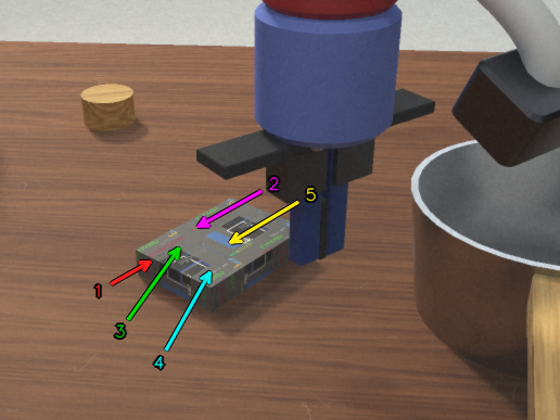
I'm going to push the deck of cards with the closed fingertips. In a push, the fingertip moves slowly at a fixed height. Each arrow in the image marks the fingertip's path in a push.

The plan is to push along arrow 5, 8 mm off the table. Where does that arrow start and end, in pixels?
From (297, 202) to (231, 241)

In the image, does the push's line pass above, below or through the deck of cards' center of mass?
Through it

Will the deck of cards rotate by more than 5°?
No.
